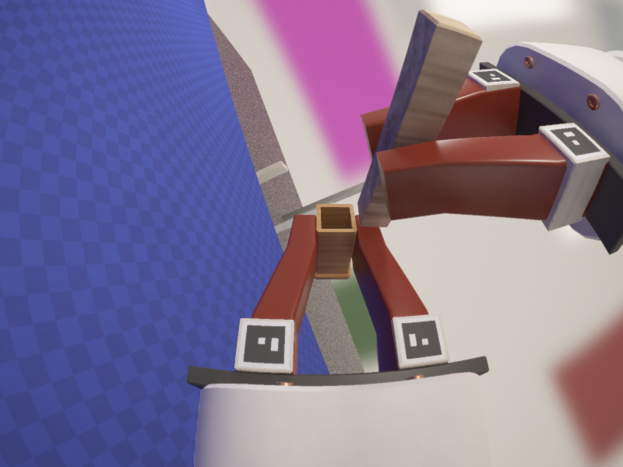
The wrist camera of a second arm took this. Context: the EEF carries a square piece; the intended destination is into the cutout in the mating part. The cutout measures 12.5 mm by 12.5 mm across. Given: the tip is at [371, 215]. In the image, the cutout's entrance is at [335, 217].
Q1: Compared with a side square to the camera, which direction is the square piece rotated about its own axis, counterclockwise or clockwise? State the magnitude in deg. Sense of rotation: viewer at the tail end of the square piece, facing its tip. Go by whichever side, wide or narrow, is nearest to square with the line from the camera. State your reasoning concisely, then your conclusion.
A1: Across its tip, its midline runs from [360, 215] to [383, 216]
Square to the camera, that would run from [360, 210] to [382, 220]
So it's rolled about 28° counterclockwise
Answer: 28 degrees counterclockwise

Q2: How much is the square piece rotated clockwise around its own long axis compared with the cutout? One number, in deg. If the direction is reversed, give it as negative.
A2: -1

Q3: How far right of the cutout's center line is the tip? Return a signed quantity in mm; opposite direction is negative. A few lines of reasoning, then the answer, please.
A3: Tip at [371, 215], cutout at [335, 217]
Gap along the axis ≈ 1.5 mm
Pushed straight in, it lands at [371, 218]
Its miss has a component of 35.0 px right
Scale that way ≈ 2.38 px/mm
Offset = 35.0 / 2.38 = 14.7 mm
Answer: 14.7

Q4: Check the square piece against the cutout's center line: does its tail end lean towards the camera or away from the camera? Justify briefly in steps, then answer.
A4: If it were straight, the square piece would be seen about 46° from end-on
It's seen about 36° from end-on
Its tail end leans 46 - 36 = 10° towards the camera, so its tip points away from the camera
Answer: Towards

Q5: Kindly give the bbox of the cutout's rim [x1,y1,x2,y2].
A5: [320, 206, 352, 228]

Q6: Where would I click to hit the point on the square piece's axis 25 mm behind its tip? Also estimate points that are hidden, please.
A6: [389, 177]

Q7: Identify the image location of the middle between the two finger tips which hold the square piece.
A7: [375, 162]

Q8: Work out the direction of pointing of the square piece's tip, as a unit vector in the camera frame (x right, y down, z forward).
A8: [-0.06, 0.48, 0.88]

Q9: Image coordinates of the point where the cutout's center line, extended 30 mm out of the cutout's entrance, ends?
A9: [341, 156]

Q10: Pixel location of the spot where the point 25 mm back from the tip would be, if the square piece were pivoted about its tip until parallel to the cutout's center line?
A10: [382, 166]
